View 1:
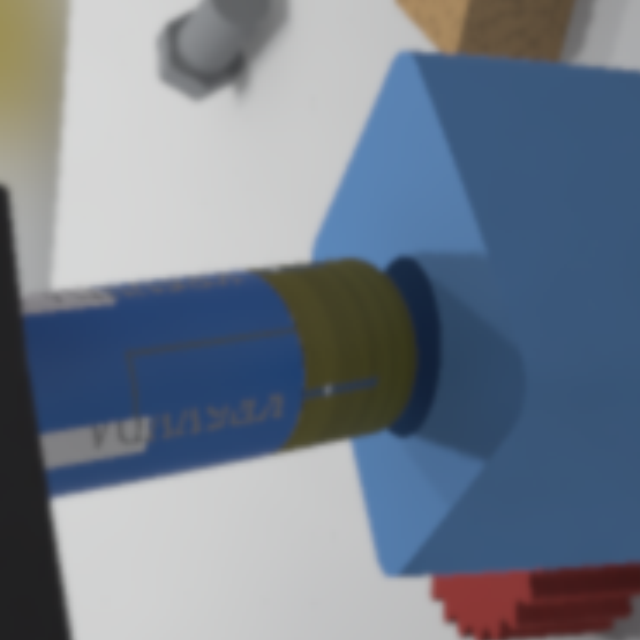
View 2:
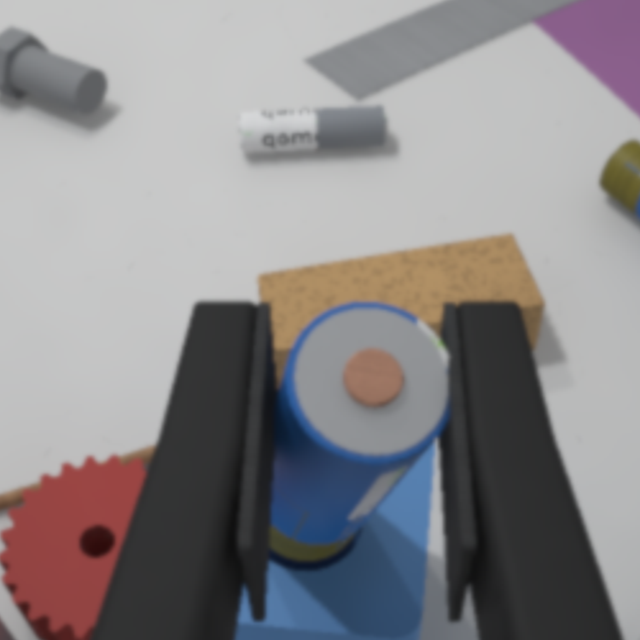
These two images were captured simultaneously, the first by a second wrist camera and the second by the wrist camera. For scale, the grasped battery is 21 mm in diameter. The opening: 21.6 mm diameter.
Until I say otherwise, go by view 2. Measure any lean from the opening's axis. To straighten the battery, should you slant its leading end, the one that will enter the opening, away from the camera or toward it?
toward
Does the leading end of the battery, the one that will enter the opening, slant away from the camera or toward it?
away
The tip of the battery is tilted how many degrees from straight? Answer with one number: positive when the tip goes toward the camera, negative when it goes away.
-19°
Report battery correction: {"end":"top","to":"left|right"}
{"end":"top","to":"left"}
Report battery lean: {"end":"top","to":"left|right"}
{"end":"top","to":"right"}
